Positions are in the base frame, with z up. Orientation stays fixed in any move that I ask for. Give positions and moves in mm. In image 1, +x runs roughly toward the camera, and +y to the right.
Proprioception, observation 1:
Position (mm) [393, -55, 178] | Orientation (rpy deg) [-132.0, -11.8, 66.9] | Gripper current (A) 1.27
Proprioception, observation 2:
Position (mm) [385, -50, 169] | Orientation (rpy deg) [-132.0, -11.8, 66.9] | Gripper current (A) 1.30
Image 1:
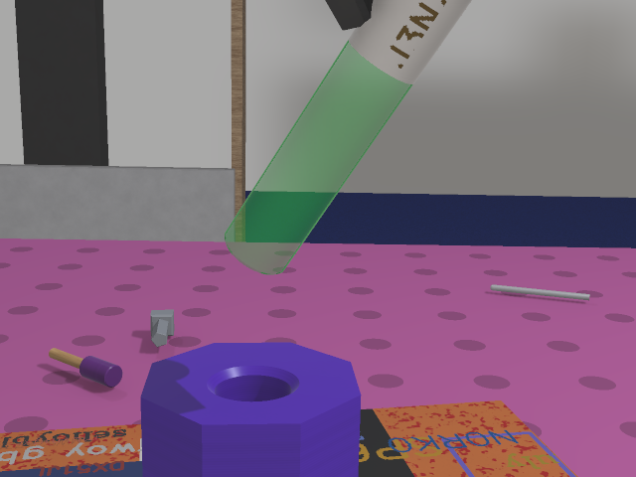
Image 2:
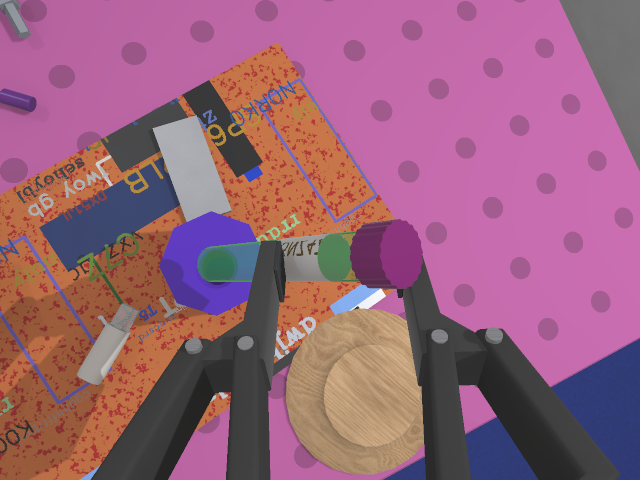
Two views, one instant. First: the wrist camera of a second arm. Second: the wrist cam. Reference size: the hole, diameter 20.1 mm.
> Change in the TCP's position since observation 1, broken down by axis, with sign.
[-8, 5, -9]
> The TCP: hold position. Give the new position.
[385, -50, 169]
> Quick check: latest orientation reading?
[-132.0, -11.8, 66.9]
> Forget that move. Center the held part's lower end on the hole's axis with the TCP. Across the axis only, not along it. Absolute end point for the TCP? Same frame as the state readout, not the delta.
[385, -50, 169]
